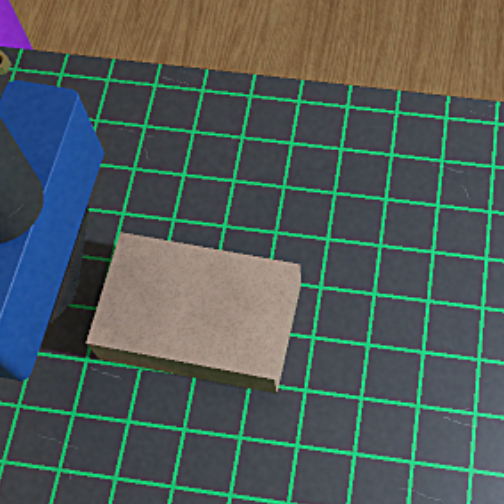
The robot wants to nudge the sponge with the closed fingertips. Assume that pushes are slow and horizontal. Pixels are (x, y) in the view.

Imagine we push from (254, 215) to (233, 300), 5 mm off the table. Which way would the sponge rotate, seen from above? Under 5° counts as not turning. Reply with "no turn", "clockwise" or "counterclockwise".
clockwise
